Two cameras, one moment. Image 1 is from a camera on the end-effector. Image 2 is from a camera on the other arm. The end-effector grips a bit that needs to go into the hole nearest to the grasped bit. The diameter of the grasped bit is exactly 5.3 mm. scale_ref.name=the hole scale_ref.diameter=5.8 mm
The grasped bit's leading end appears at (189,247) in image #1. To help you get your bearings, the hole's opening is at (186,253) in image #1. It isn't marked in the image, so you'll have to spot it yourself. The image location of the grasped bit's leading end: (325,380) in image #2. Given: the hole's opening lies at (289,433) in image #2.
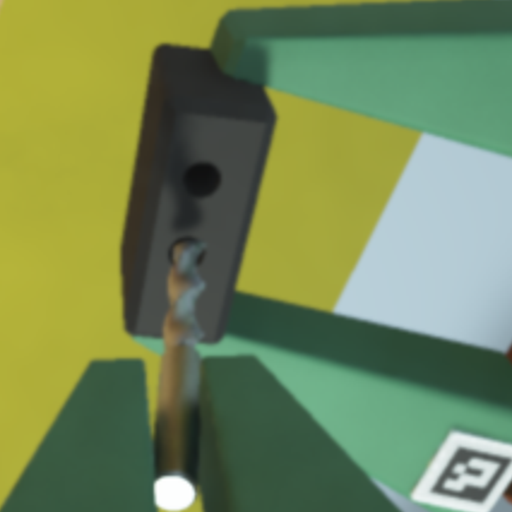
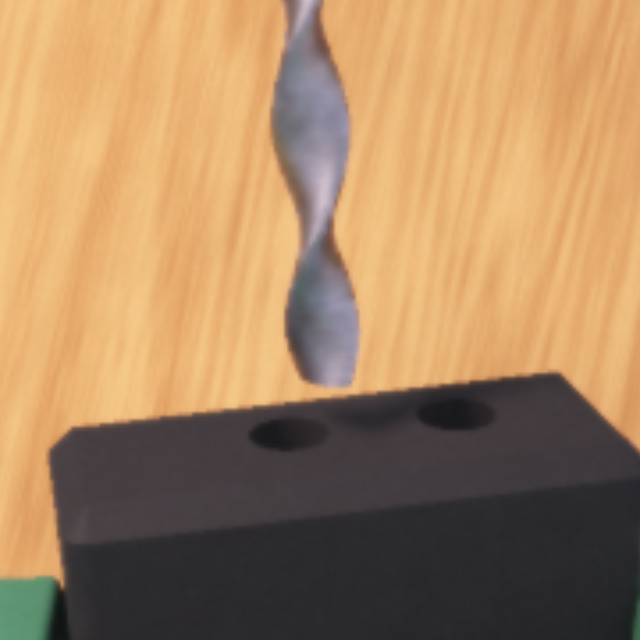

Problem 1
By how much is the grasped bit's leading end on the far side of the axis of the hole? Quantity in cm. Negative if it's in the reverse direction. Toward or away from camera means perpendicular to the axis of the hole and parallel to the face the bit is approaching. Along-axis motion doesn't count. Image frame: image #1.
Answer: -0.28
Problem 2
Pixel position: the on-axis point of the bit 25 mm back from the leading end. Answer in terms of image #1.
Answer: (183,331)
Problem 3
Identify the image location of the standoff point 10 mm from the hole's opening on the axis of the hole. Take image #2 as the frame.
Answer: (285,299)
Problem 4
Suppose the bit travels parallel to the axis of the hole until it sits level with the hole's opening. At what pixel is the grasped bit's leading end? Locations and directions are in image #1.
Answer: (187,237)
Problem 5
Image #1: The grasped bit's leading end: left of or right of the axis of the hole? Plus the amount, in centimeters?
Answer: 0.05 cm right
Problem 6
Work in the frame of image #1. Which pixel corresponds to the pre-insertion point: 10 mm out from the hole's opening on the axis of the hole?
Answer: (192,283)
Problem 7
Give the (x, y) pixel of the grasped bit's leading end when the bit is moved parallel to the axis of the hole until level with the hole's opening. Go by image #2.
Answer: (325,427)
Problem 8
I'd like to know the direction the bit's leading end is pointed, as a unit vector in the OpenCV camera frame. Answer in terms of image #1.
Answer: [0.14, -0.56, 0.81]
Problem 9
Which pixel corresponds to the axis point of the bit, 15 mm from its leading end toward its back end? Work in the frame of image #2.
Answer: (312,162)
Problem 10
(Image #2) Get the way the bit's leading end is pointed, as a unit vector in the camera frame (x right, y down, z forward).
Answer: [0.10, 0.90, 0.43]
